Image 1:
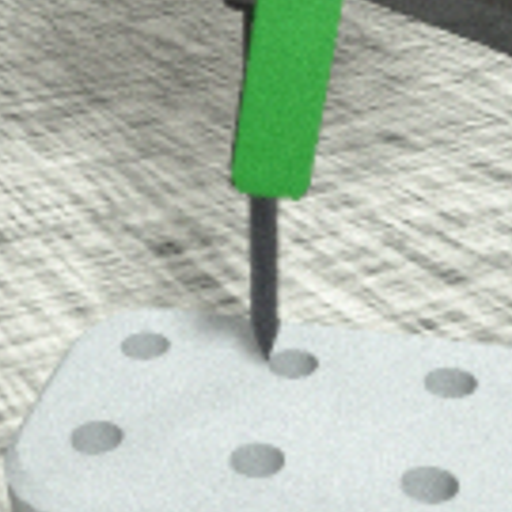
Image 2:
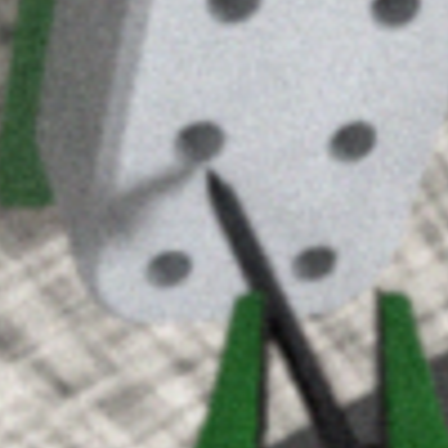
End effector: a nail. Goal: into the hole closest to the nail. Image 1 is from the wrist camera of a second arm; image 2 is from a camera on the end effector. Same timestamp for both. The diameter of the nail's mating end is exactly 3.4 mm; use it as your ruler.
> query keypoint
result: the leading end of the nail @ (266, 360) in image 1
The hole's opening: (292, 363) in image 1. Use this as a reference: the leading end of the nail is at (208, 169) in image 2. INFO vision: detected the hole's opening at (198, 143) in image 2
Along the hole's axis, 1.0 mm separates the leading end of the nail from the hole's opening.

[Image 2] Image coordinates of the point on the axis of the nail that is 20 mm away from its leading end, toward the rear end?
(264, 286)
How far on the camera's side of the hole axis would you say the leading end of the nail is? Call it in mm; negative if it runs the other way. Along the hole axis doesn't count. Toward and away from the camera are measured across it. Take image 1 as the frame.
0.8
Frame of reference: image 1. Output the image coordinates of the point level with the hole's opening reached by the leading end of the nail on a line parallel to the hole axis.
(266, 367)
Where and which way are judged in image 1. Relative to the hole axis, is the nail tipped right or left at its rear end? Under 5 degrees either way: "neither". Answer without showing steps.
neither
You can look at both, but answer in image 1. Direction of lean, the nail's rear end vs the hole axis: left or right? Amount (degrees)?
0.0 degrees
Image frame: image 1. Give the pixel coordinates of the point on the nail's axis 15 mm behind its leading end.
(263, 255)
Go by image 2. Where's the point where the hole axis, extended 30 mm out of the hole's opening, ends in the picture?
(280, 327)
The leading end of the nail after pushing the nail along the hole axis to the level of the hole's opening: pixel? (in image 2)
(206, 163)
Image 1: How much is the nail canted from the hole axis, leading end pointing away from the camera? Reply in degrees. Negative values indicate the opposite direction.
1.1
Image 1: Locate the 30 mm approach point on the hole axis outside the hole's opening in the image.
(290, 139)
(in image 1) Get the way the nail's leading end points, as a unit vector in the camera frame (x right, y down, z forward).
[0.07, 0.82, 0.57]
